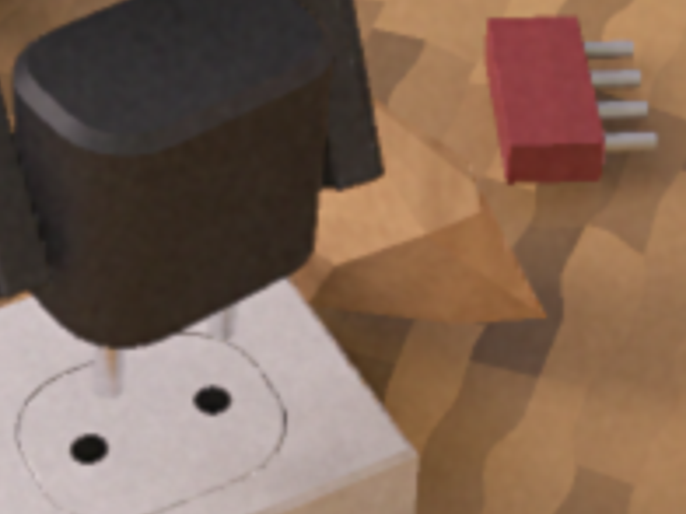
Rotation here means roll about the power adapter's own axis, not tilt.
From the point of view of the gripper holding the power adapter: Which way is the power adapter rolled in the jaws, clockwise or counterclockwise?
Counterclockwise
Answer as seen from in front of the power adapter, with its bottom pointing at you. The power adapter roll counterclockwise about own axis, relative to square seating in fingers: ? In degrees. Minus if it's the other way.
-11
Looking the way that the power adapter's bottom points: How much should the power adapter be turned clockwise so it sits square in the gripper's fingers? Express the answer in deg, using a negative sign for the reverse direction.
11
